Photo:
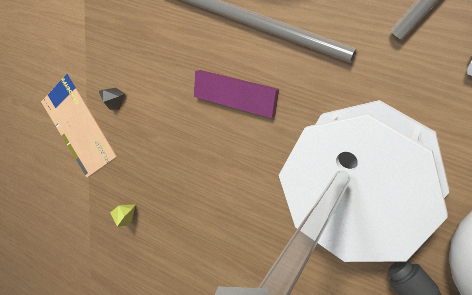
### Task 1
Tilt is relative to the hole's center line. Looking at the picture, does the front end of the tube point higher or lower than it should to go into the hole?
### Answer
lower
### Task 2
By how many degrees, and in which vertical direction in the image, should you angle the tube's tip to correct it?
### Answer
5° up
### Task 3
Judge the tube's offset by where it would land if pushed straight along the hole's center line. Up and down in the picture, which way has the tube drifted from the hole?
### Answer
Down
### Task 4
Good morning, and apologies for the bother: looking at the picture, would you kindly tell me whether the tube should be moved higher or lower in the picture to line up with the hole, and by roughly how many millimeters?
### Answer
Higher, by 3.6 mm
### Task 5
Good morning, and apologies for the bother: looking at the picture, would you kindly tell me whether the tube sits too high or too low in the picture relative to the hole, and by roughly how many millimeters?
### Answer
Too low, by 3.6 mm
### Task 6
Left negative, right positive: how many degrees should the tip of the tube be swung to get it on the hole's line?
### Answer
3°
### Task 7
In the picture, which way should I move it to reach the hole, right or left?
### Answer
left
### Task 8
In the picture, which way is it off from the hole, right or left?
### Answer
right
